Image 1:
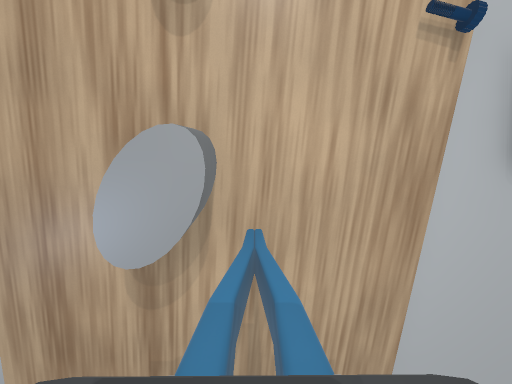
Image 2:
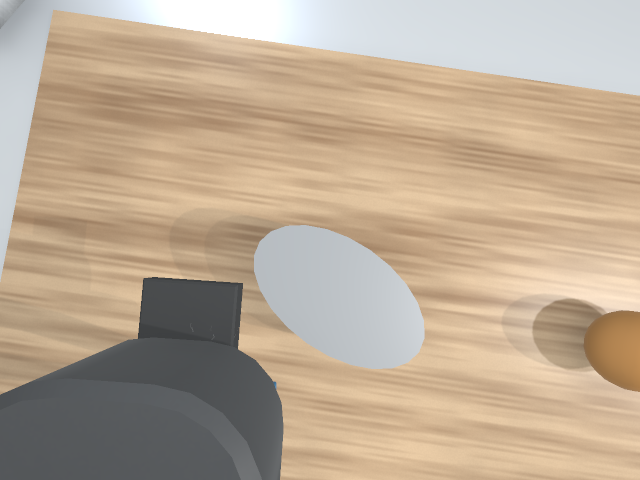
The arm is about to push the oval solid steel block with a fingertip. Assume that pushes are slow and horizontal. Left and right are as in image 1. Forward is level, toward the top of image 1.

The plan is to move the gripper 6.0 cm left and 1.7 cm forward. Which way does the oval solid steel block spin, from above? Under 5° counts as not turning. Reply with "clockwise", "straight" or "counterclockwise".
clockwise

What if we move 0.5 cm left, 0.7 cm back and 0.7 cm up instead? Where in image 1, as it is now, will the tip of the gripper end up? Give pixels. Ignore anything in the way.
(247, 257)

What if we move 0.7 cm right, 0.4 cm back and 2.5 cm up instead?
(266, 265)

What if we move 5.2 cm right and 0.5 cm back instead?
(330, 248)
